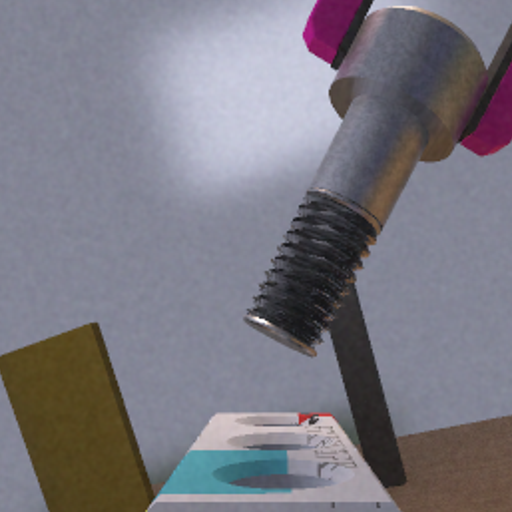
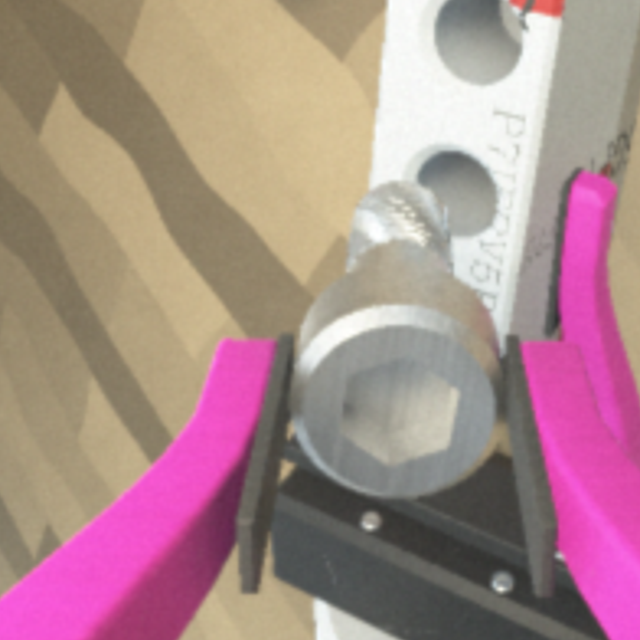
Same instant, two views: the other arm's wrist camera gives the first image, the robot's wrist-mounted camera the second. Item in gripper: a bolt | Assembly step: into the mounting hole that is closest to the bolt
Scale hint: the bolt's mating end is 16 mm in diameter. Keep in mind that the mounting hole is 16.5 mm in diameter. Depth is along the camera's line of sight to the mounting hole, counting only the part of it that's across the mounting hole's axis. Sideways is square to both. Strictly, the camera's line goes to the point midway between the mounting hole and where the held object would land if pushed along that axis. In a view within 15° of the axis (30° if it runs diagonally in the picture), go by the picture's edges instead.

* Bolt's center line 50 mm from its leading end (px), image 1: [407, 89]
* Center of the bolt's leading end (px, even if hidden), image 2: [400, 224]

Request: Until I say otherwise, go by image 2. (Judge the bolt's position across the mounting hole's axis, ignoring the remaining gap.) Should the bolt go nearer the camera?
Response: No

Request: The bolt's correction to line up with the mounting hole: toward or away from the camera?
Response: Away
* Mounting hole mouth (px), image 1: [280, 440]

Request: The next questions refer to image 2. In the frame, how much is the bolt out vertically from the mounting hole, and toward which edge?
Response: 1.5 mm, toward the top edge

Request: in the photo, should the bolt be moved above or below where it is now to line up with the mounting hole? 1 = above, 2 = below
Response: 2
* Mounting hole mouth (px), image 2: [451, 198]
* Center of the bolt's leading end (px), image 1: [278, 339]
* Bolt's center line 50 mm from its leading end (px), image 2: [398, 378]
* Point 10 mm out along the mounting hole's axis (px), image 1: [280, 387]
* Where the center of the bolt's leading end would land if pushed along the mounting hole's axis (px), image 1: [278, 439]
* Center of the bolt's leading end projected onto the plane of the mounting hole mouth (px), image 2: [450, 188]

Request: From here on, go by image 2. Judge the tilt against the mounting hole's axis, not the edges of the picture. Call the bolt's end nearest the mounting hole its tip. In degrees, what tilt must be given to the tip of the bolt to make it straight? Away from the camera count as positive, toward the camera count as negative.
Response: -23°

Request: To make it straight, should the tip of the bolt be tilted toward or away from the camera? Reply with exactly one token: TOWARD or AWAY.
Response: TOWARD
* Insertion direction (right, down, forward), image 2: [0.47, -0.32, 0.82]

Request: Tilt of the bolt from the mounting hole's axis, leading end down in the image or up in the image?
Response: Up

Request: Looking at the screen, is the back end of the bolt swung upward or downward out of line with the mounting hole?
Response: downward

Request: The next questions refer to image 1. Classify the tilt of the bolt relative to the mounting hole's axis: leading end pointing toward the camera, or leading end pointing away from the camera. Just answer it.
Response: Toward

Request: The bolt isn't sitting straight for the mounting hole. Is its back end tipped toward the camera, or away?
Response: Away
